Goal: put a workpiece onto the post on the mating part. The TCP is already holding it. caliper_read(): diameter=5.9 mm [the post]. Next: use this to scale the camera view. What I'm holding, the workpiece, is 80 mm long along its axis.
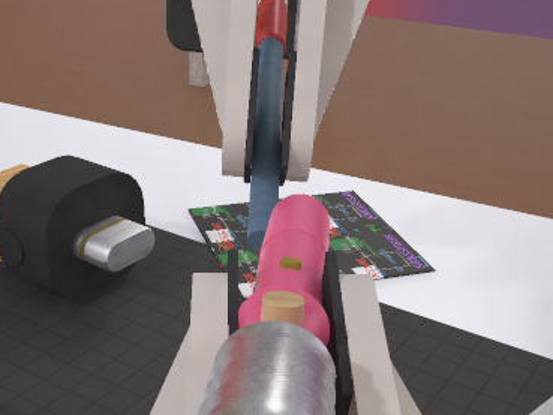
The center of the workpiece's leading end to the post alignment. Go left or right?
Left

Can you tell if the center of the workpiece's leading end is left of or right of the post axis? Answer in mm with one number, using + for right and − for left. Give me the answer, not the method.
7

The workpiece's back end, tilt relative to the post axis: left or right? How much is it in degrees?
4° left

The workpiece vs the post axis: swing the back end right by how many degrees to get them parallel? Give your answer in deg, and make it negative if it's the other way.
4

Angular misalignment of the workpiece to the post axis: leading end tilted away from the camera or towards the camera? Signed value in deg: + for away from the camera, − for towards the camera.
27

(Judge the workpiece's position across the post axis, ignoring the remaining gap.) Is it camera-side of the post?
Yes.

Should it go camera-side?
No.

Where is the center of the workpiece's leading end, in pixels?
(299, 222)

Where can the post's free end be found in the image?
(262, 241)

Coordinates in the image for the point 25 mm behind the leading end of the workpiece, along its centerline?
(292, 269)

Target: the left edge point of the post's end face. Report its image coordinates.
(247, 241)

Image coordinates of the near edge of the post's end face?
(262, 230)

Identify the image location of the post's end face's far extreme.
(262, 252)

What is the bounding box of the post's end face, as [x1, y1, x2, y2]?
[247, 230, 277, 252]

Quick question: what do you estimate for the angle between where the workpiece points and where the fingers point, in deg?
28

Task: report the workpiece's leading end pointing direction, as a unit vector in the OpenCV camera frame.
[0.10, -0.41, 0.91]

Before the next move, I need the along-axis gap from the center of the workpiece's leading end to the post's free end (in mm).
5

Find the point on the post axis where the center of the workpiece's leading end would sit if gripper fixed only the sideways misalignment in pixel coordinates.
(261, 260)

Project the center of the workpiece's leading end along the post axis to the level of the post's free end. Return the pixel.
(299, 204)

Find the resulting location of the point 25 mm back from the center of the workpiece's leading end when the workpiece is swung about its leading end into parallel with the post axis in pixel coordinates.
(299, 331)

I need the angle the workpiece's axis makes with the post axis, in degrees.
27
